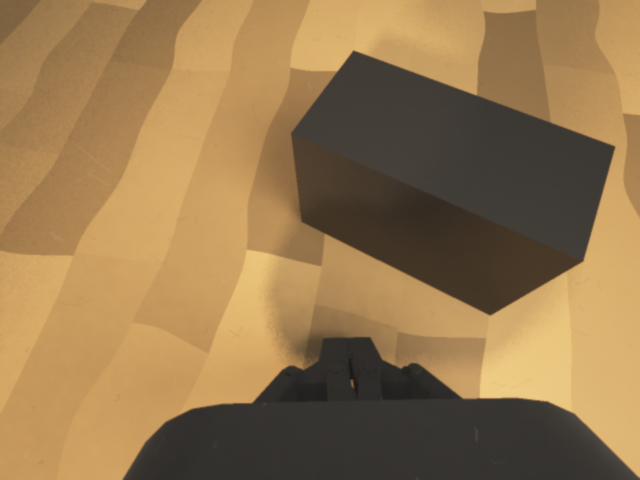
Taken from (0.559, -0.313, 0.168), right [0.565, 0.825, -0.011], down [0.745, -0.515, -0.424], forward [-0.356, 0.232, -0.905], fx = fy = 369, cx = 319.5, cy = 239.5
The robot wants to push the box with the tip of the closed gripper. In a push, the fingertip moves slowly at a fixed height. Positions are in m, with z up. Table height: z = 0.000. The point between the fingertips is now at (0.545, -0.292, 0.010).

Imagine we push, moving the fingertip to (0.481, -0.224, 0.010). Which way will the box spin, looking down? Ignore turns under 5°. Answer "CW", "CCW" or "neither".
CW

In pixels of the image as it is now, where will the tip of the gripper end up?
(380, 168)

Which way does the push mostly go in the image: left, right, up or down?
up

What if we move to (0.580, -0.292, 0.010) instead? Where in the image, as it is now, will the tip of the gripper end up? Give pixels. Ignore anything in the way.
(401, 427)

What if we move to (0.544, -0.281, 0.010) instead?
(365, 332)

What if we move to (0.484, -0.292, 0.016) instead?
(269, 234)
